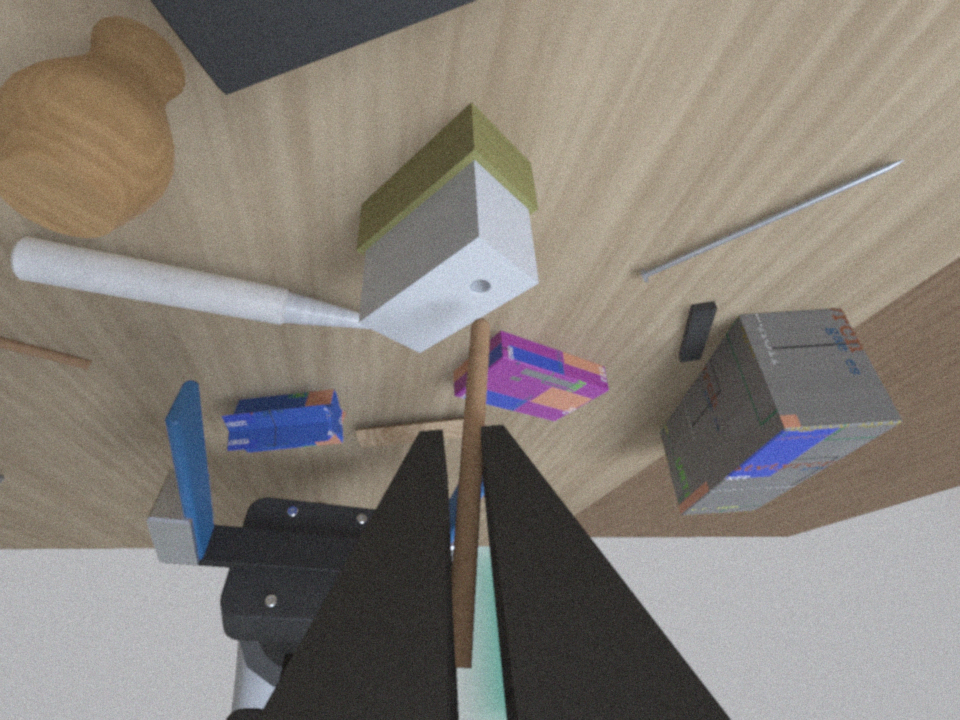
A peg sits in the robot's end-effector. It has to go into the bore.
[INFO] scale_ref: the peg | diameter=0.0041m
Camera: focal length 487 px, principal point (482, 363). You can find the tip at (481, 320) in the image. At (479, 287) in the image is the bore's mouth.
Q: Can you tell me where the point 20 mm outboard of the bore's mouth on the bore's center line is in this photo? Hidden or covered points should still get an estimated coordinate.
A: (484, 364)
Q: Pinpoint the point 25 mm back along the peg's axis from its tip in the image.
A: (473, 426)
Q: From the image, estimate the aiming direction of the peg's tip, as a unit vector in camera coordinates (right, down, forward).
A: [0.05, -0.85, 0.52]
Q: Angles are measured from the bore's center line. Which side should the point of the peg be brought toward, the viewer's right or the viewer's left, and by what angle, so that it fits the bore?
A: The viewer's left, 6°
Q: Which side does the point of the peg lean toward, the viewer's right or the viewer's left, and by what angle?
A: The viewer's right, 6°
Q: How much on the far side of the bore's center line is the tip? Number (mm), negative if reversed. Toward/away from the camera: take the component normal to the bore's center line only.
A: 1
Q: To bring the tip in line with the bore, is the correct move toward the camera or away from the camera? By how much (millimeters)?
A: toward, 1 mm
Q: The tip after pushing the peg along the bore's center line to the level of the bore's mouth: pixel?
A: (479, 290)
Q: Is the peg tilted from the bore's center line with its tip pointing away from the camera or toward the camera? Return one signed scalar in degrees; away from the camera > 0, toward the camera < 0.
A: 0
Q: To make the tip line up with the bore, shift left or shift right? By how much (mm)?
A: 0 mm
